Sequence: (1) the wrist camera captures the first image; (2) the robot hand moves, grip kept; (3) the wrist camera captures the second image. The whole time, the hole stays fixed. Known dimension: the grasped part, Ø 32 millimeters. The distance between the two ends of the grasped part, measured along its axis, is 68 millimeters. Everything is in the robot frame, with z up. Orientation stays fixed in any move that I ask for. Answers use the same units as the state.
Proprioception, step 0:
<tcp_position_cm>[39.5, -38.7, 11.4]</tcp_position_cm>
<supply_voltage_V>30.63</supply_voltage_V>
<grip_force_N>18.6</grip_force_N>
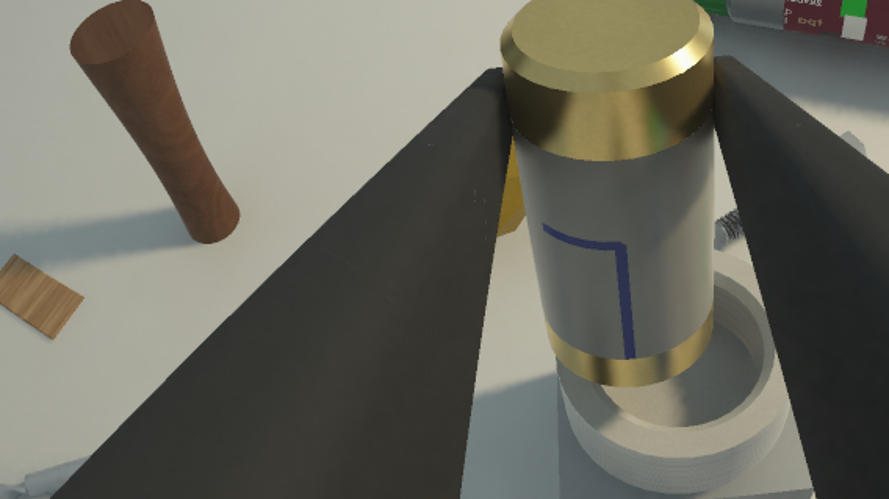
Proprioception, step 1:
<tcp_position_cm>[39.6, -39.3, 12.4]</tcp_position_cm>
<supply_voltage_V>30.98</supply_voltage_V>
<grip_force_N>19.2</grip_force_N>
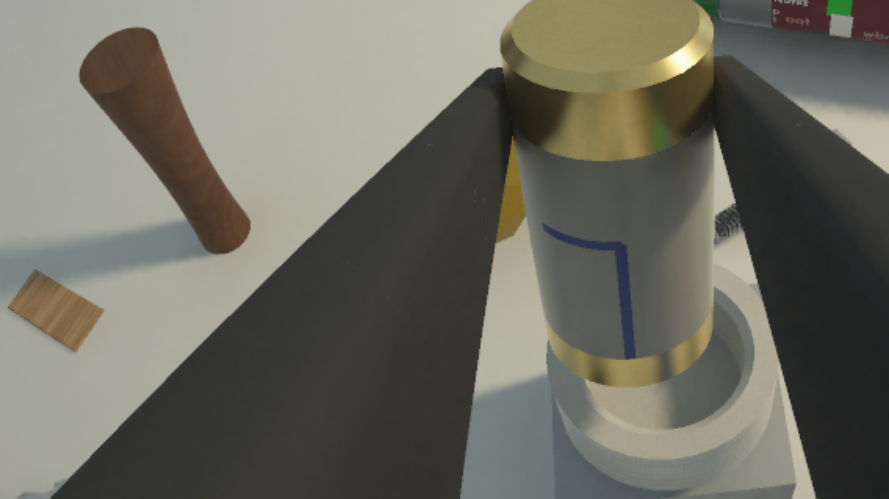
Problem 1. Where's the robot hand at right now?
[39.6, -39.3, 12.4]
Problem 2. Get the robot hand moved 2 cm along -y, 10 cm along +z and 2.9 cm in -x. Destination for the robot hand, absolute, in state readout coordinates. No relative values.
[36.7, -41.3, 22.4]
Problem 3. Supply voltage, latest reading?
30.98 V
